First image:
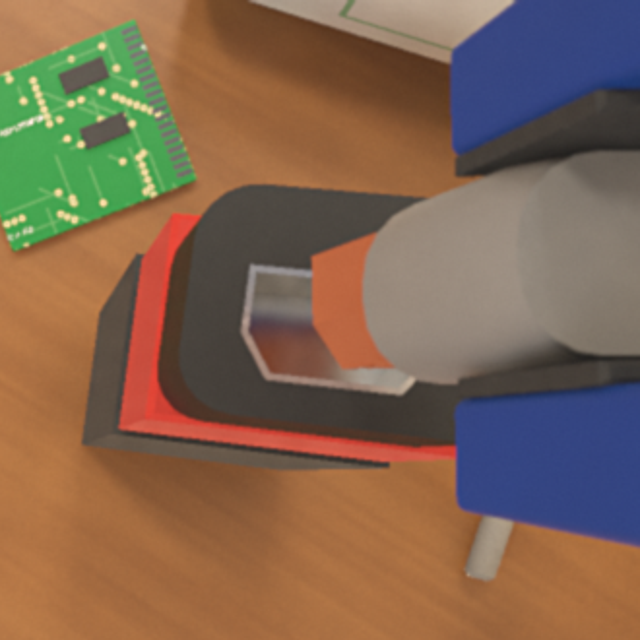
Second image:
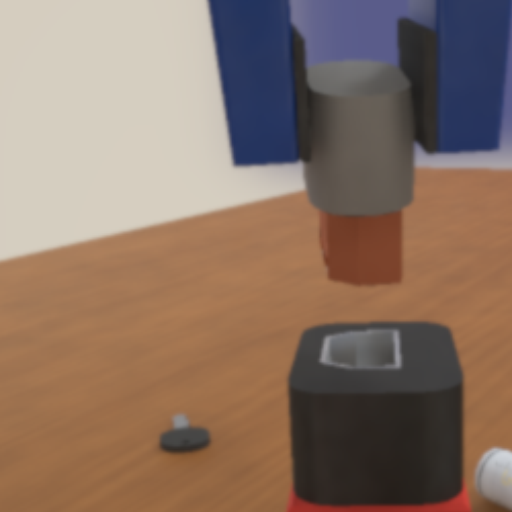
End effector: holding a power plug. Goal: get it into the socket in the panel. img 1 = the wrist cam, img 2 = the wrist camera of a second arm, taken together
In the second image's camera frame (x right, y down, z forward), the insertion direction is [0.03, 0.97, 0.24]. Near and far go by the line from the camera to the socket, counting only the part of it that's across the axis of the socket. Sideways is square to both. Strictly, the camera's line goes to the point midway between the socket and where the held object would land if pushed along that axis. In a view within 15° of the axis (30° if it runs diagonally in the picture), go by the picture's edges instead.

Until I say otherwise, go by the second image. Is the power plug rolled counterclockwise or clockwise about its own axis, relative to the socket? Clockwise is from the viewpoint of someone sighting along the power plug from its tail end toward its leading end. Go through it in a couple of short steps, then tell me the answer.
Across its leading end, its midline runs from (323, 262) to (391, 258)
Matched to the socket, that would run from (323, 260) to (391, 260)
So it's rolled about 9° counterclockwise
Answer: Counterclockwise
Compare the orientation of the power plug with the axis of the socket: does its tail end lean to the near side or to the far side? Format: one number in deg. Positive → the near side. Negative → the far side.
+14
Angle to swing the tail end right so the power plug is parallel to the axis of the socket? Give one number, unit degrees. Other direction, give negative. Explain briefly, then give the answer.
Leading end at (357, 260)
30 mm back along its center line: (355, 87)
If it were straight, that would be at (352, 81)
The difference has a component of 3.1 px right
At about 6.19 px/mm, that's 3.1 / 6.19 = 0.5 mm
Its tail end leans asin(0.5 / 30) = 1° that way, so its leading end points left
Answer: -1
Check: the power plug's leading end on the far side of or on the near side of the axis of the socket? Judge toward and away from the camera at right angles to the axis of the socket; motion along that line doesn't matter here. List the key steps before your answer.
The second image: leading end at (357, 260), socket at (361, 348)
The first image: leading end at (406, 312), socket at (340, 330)
Let g be the gap along the axis, d the offset away from the second image's camera, and s the offset to the right in the second image
s ≈ -0.1 mm
In the second image it looks 15.3 mm out along the axis: 0.96 g + 0.29 d = 15.3
In the first image it looks 6.4 mm out along the axis: 0.31 g - 0.83 d + 0.46 s = 6.4
Solving: g = 16.4 mm, d = -1.6 mm
Answer: Near side
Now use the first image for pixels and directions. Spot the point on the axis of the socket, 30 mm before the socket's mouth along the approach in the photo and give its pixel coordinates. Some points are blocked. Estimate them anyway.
(442, 288)
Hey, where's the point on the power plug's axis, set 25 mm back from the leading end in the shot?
(595, 268)
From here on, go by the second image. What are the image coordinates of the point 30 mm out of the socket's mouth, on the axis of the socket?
(356, 180)
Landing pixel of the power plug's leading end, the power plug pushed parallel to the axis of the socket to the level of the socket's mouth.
(360, 351)
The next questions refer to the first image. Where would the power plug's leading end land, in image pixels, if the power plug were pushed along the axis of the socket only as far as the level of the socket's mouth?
(355, 333)
